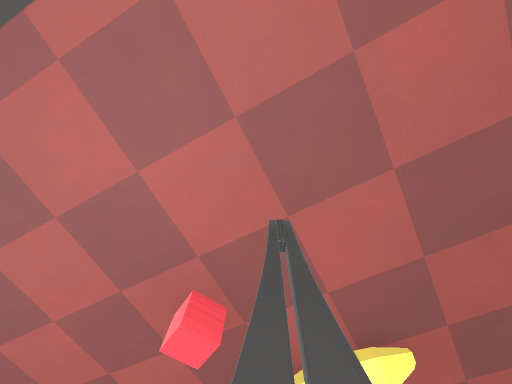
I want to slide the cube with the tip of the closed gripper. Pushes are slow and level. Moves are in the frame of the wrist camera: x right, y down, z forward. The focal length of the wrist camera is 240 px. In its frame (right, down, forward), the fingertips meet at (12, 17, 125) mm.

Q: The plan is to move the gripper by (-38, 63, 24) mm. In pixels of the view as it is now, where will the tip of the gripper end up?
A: (214, 319)

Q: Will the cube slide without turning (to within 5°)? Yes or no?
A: No

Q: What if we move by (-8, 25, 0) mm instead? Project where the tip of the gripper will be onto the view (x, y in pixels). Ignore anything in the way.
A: (263, 272)

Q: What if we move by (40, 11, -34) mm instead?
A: (395, 264)

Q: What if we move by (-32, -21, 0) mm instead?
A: (217, 184)
